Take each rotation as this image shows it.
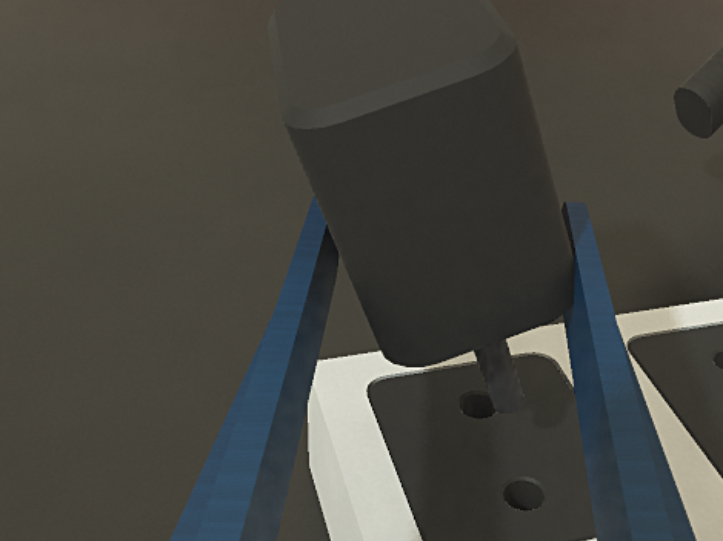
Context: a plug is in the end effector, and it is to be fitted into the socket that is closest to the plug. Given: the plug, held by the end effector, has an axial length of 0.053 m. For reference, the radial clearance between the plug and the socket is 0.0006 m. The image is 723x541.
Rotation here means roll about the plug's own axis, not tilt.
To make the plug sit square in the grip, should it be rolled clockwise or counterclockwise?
clockwise
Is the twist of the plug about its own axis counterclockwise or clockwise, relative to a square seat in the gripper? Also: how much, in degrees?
counterclockwise, 13°
